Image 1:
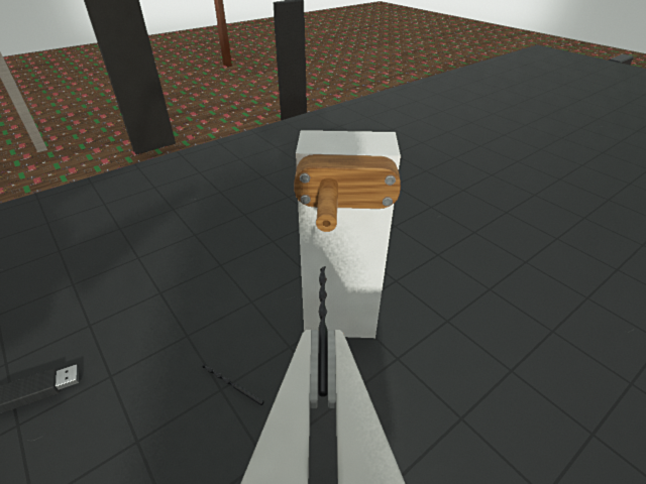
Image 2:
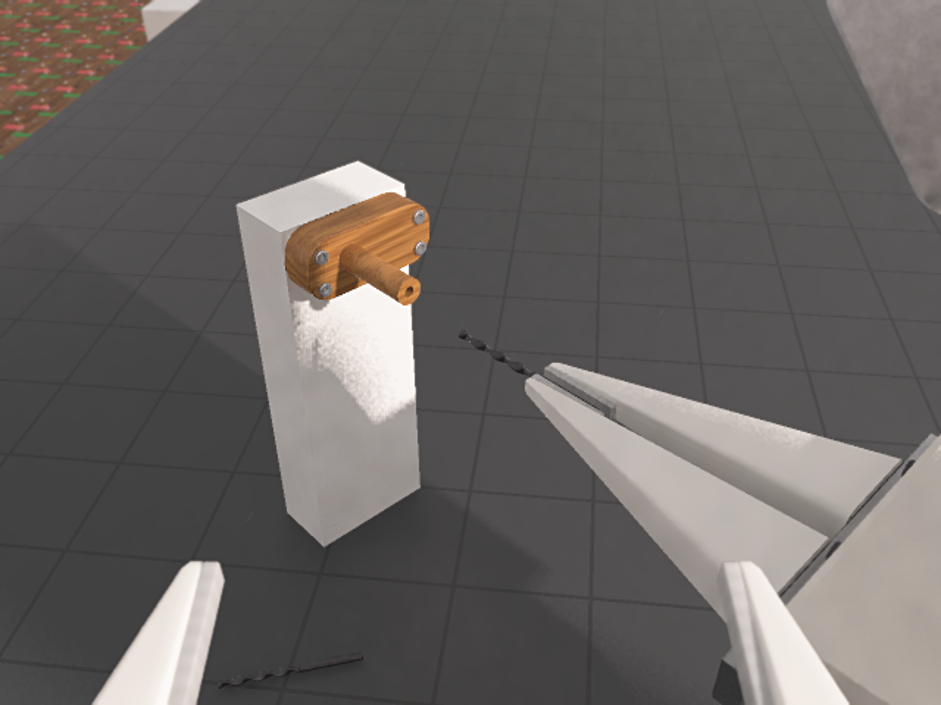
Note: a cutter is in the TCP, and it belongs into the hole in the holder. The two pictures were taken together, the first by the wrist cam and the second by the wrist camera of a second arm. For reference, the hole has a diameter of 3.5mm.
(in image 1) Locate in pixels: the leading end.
x=323, y=268
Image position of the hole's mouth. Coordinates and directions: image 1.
x=326, y=223
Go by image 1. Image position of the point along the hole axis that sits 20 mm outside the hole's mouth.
x=324, y=254
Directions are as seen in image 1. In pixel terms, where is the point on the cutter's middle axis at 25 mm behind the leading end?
x=323, y=321
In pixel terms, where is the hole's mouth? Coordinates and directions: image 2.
x=409, y=292
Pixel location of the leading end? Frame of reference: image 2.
x=461, y=333
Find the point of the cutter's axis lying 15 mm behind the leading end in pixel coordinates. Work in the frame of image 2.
x=498, y=355
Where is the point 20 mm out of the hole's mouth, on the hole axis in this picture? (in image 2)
x=452, y=318
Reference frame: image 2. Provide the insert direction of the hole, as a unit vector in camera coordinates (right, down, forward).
[-0.68, -0.42, 0.60]
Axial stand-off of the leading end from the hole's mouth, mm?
24 mm
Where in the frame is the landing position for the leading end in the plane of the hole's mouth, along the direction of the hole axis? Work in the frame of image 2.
x=409, y=301
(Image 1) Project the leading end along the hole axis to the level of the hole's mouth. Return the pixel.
x=325, y=229
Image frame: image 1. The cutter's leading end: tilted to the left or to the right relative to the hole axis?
left
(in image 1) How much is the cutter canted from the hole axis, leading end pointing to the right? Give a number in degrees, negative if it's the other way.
-3
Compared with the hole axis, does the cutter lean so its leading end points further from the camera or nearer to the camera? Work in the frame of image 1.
nearer
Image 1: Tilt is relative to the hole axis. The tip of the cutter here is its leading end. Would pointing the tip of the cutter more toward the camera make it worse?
Yes
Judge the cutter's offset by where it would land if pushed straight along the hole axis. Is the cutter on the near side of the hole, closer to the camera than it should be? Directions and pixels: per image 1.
No
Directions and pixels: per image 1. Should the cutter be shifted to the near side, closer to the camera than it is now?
Yes
